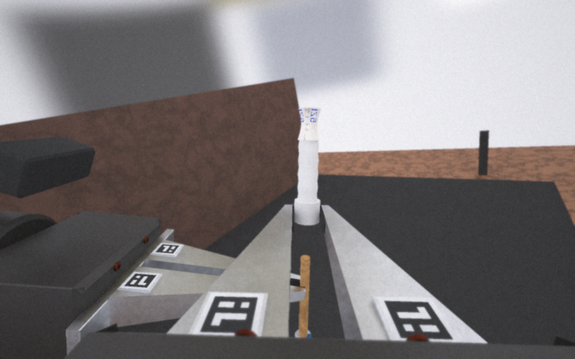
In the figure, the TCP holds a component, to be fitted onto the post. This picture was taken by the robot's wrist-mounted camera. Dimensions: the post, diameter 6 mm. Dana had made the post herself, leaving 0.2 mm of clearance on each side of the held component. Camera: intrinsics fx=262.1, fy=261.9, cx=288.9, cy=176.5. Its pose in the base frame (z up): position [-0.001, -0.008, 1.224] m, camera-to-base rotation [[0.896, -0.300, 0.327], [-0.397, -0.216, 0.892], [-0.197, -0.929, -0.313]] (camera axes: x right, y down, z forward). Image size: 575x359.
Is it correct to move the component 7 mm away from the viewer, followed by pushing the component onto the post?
Not yet. Tilt the component's back end 3.2° toward the viewer, pivoting on its leading end. Then make that move, and slide it straight on.
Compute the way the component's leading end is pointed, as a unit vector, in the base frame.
[-0.25, -0.05, -0.97]
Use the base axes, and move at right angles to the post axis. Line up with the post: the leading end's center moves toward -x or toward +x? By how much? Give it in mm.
+x, 3 mm
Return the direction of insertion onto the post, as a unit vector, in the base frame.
[-0.23, 0.00, -0.97]
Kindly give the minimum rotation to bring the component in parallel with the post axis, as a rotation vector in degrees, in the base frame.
[3, -1, -1]
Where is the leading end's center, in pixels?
(306, 221)
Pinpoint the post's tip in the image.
(305, 257)
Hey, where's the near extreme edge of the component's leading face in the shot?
(306, 225)
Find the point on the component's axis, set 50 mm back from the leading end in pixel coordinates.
(309, 136)
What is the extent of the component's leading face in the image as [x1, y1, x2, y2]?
[294, 217, 319, 225]
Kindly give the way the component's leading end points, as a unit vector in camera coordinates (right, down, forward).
[-0.01, 0.98, 0.17]
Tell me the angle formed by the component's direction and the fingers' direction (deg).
95.0°
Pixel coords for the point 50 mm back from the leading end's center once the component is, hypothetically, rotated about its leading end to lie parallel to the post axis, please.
(309, 137)
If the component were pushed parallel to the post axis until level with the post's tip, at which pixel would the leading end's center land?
(305, 263)
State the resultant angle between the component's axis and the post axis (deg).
3.2°
